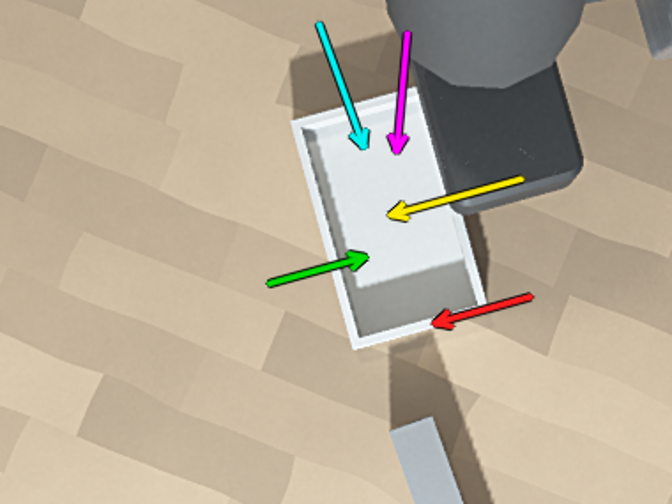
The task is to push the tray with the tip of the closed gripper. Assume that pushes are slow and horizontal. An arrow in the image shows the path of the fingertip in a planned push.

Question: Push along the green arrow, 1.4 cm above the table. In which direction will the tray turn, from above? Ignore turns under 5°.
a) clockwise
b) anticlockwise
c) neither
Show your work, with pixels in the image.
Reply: The push goes from (269, 283) to (364, 257).
In the image, it goes mostly right.
The center of mass is at (389, 218).
The push's line passes below the center of mass.
Pushing right, below the center of mass, turns it counterclockwise.
Answer: b
